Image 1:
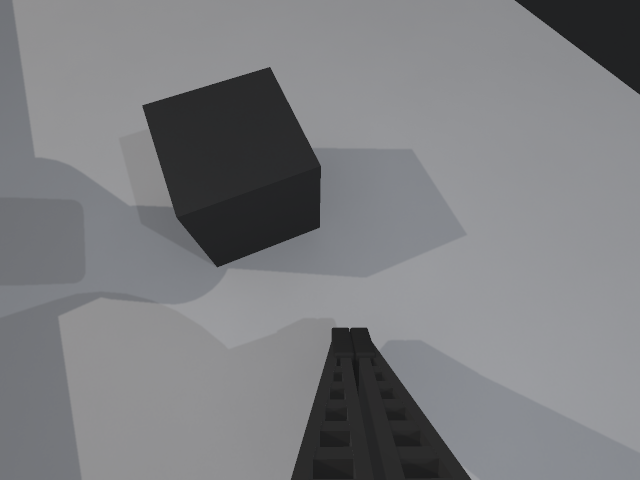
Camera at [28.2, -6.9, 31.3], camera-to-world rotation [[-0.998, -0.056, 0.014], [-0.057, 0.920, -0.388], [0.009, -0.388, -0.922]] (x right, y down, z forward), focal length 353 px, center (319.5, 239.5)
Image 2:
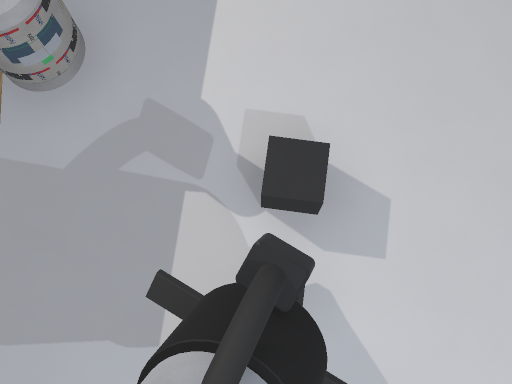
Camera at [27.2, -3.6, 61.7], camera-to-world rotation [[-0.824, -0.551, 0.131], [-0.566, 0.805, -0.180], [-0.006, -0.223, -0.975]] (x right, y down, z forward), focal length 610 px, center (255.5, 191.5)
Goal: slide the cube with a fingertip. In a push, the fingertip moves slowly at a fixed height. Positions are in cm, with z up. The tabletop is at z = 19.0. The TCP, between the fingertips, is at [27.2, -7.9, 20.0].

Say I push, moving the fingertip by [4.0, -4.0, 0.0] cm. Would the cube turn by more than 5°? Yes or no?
Yes
